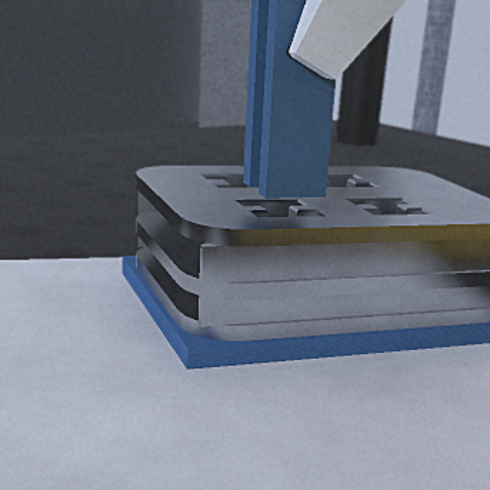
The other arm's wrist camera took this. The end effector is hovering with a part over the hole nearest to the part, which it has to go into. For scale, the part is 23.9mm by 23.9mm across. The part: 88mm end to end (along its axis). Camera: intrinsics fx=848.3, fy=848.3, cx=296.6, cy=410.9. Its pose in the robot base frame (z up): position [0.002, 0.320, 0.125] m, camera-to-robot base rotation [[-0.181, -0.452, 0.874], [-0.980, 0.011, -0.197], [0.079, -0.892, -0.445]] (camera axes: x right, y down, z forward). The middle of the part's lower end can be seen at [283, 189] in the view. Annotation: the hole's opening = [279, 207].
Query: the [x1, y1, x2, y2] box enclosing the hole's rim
[239, 199, 320, 216]
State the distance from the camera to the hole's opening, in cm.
33.3 cm
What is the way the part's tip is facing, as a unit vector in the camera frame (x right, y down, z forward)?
[-0.08, 0.88, 0.47]
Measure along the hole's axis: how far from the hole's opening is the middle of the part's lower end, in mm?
7.0 mm
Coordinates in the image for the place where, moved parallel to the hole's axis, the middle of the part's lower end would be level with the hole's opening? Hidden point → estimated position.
[282, 208]
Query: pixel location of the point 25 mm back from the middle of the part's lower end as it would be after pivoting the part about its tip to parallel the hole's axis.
[288, 120]
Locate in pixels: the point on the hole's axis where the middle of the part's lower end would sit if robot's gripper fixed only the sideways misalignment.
[280, 189]
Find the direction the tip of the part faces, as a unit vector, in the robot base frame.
[0.03, -0.01, -1.00]
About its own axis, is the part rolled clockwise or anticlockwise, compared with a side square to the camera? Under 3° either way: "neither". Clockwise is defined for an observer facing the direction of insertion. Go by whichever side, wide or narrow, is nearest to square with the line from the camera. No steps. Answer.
Anticlockwise
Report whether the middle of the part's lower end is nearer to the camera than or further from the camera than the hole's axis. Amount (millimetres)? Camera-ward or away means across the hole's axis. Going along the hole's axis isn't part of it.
Hard to tell from this view: somewhere between 8.0 mm nearer and 2.0 mm further. I'd look again from closer, or from another side.
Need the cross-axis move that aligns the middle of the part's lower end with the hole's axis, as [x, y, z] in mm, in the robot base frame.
[0.2, 1.1, 0.0]
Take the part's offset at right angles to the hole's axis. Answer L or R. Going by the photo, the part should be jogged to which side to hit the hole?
L
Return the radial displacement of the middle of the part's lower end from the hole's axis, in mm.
1.1
